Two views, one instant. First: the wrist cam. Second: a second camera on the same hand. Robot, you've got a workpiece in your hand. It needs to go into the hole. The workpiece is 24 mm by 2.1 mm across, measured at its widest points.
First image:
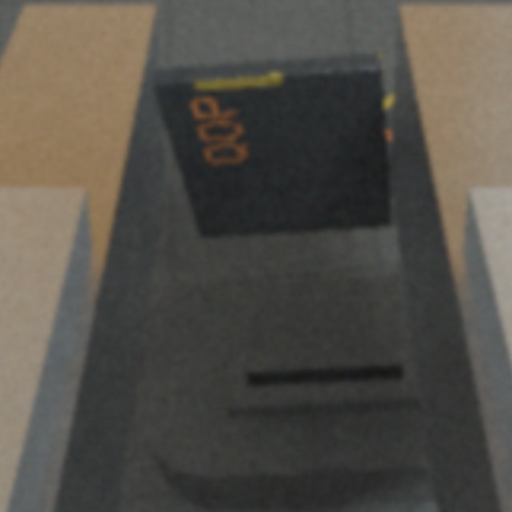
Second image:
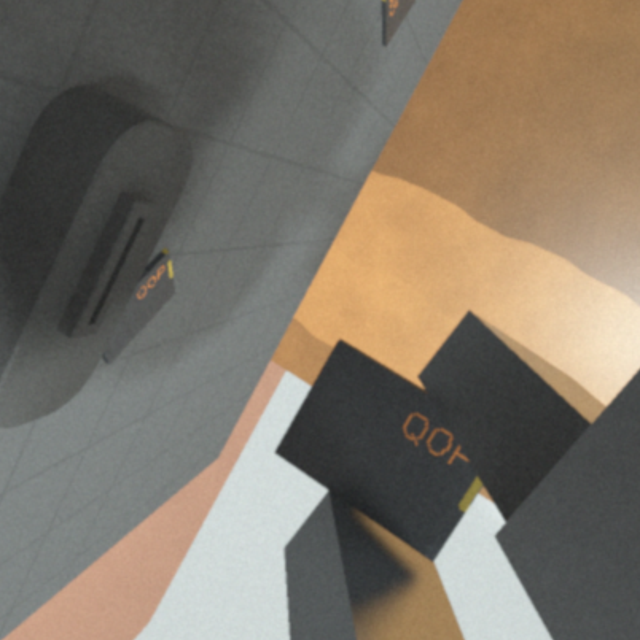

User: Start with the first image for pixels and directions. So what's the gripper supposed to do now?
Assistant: It's lined up and straight, so push it straight in.
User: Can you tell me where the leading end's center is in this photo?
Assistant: (296, 226)
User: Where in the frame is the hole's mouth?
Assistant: (324, 375)
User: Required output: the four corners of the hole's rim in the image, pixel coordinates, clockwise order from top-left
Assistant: (246, 372), (403, 364), (404, 379), (246, 386)
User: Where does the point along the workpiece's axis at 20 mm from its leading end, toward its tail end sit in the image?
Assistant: (278, 134)
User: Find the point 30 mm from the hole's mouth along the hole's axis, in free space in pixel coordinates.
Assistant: (307, 282)
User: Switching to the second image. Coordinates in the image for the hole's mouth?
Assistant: (116, 272)
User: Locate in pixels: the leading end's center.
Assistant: (306, 396)
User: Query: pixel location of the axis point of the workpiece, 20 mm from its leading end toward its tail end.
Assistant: (406, 460)
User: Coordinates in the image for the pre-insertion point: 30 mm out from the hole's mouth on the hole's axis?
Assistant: (239, 352)
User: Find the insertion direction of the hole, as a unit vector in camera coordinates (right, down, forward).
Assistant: [-0.83, -0.49, 0.27]
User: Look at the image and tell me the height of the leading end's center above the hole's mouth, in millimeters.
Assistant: 44.8 mm
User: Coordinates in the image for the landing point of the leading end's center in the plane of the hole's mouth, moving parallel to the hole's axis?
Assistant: (115, 272)
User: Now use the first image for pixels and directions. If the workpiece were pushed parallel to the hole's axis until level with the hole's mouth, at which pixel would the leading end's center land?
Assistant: (324, 376)
